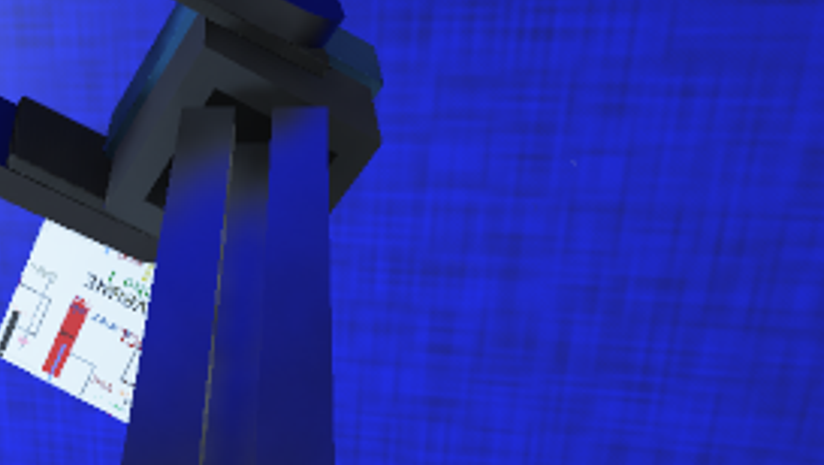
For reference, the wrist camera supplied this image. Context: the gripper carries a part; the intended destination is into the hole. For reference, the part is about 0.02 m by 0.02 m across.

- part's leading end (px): (251, 170)
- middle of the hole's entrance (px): (238, 177)
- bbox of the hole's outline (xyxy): [143, 87, 337, 261]
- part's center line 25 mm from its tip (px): (244, 265)
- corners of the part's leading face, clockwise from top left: (182, 106), (326, 107), (317, 231), (182, 227)
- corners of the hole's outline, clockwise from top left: (214, 87), (337, 154), (260, 261), (143, 200)
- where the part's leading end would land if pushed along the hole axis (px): (251, 161)
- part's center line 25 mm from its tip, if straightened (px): (252, 253)

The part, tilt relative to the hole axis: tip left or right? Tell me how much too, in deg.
2.5 degrees right

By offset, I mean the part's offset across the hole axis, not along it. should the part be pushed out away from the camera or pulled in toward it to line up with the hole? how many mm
pushed out away from the camera, 3 mm

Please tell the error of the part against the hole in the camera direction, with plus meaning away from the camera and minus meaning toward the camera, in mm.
-3 mm

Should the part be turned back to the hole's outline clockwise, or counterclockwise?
clockwise

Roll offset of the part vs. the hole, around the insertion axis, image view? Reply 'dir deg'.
ccw 30.2

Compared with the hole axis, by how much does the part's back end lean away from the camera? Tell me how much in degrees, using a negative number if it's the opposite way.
3.8

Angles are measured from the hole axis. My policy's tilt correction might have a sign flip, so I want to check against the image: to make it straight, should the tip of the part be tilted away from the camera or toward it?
The tip should be tilted away from the camera.
